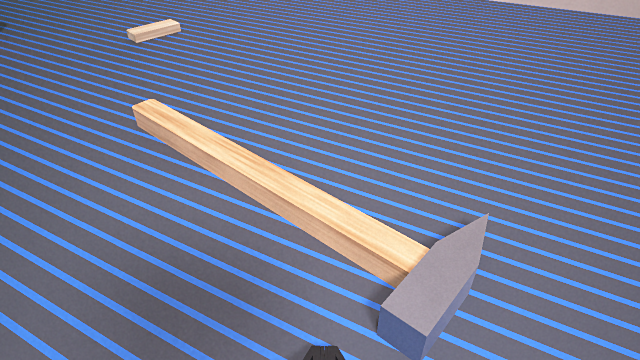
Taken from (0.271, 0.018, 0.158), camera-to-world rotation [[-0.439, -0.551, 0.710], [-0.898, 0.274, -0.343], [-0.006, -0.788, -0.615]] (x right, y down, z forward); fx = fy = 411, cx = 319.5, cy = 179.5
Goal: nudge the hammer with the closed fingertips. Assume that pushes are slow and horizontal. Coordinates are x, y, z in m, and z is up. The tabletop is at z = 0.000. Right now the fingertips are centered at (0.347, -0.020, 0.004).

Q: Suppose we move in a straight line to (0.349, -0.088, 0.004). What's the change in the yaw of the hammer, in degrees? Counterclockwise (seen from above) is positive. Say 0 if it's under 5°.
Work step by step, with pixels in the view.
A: The push goes from (324, 354) to (455, 288).
In the view, it goes mostly right.
The center of mass is at (397, 261). Projected to the push's height, it's at (396, 268).
The push's line passes below the center of mass.
Pushing right, below the center of mass, turns it counterclockwise.
Answer: 28
